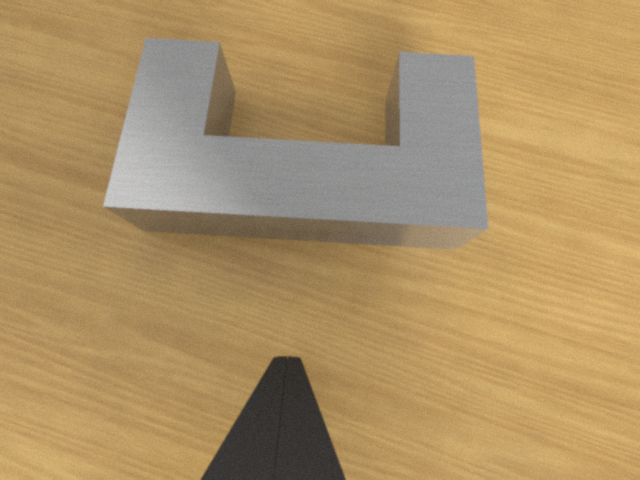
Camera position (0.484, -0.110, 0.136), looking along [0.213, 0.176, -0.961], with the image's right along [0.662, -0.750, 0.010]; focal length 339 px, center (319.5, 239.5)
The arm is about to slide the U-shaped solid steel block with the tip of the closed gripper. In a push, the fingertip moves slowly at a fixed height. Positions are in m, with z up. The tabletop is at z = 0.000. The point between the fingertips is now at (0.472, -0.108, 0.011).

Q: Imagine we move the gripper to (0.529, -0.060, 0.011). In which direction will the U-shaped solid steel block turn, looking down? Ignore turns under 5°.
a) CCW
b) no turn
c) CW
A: b

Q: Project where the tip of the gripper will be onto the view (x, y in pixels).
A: (299, 168)

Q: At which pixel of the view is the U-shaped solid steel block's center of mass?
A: (302, 161)

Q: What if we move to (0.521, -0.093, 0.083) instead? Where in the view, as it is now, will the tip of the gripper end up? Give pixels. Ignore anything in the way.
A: (382, 115)
